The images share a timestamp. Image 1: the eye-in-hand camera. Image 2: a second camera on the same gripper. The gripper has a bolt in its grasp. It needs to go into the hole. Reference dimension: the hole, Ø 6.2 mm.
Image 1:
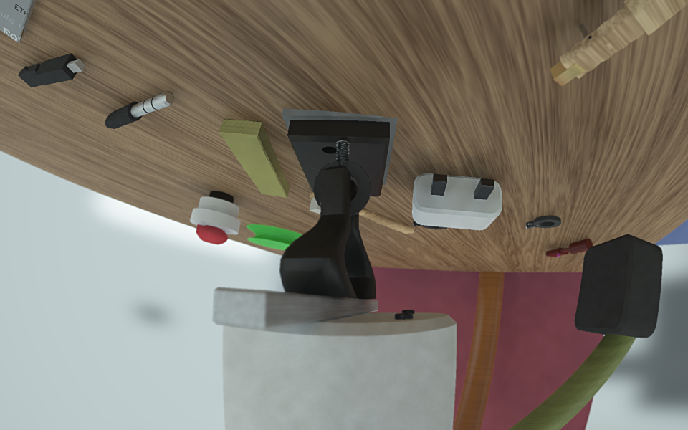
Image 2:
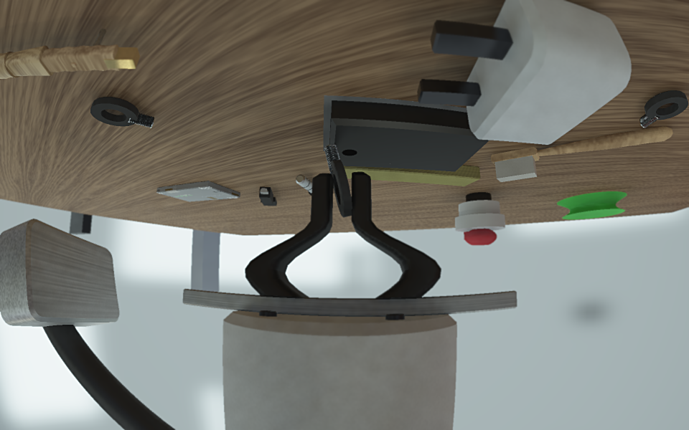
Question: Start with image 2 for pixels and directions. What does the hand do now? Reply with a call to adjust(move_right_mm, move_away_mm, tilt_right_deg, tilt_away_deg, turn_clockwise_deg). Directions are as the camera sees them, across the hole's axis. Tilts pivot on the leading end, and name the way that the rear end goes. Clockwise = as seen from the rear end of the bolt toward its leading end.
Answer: adjust(7.6, 6.2, -14, 2, 0)
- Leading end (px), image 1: (342, 142)
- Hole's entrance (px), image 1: (329, 150)
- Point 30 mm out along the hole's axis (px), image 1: (322, 223)
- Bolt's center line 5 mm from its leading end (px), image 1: (342, 155)
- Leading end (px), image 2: (330, 147)
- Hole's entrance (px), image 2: (349, 152)
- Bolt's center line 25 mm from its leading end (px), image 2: (345, 208)
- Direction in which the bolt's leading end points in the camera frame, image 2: [-0.24, -0.94, 0.25]
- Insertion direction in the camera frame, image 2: [0.00, -0.97, 0.23]
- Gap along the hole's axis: 0.7 mm
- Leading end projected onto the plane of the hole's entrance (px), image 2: (330, 145)
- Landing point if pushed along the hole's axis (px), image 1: (343, 140)

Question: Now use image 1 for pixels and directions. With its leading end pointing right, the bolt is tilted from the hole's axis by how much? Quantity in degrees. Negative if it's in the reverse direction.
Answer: -4
